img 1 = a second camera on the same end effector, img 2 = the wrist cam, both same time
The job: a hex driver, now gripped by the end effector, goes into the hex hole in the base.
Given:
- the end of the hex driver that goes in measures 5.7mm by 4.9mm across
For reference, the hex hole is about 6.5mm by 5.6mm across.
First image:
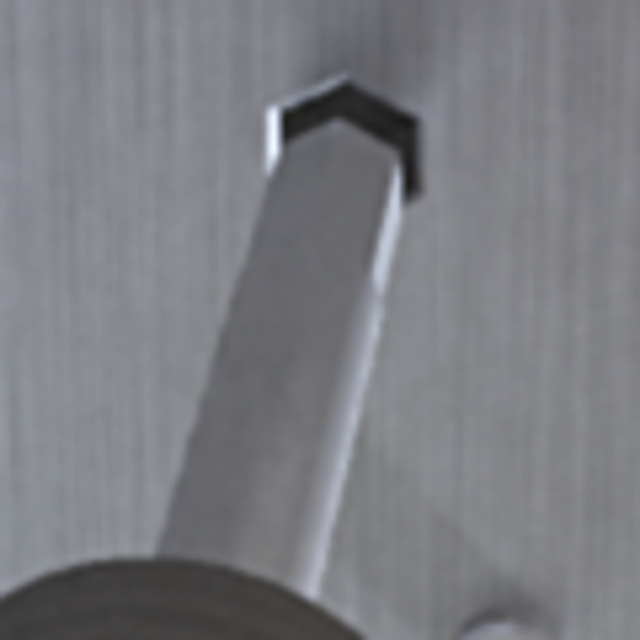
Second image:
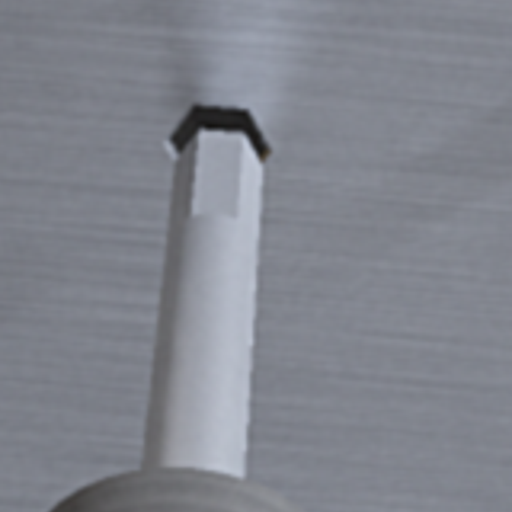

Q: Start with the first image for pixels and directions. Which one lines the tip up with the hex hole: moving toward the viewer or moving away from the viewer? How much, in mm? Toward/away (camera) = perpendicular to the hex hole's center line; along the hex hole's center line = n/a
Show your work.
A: The first image: tip at (340, 176), hex hole at (345, 153)
The second image: tip at (219, 160), hex hole at (217, 146)
Let g be the gap along the axis, d the offset away from the first image's camera, and s the offset to the right in the first image
s ≈ 0.0 mm
In the first image it looks 1.0 mm out along the axis: 0.49 g + 0.87 d = 1.0
In the second image it looks 0.2 mm across the axis (right is positive): 0.97 d + 0.22 s = 0.2
Solving: g = 1.7 mm, d = 0.2 mm
Answer: 0.2 mm toward
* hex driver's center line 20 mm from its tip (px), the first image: (269, 442)
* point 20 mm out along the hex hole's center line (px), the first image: (276, 414)
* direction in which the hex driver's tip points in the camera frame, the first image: [0.22, -0.44, 0.87]
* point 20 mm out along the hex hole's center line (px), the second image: (201, 333)
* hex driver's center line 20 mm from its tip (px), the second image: (202, 351)
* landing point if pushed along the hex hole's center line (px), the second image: (220, 146)
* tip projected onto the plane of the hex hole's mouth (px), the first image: (345, 157)
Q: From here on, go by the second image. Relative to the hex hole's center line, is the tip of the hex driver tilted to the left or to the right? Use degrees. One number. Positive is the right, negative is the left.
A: 0
